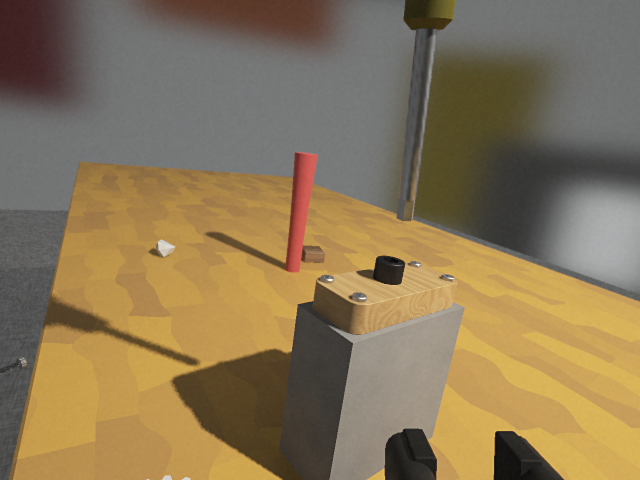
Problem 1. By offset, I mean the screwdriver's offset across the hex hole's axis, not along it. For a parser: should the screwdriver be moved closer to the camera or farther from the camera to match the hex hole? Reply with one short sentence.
It should be moved farther from the camera.

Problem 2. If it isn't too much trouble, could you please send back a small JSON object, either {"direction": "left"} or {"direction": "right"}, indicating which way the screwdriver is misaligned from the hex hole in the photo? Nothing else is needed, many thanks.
{"direction": "right"}

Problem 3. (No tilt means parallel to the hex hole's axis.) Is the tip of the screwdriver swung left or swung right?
It's swung right.

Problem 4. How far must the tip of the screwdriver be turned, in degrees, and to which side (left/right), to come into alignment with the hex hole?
4 degrees, left

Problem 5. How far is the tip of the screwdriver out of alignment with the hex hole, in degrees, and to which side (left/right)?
4 degrees, right

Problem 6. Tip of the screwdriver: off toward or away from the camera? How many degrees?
Away, 10°

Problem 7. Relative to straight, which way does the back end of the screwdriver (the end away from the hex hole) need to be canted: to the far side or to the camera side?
Far side

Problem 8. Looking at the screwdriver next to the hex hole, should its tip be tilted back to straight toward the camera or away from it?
Its tip should be tilted back toward the camera.
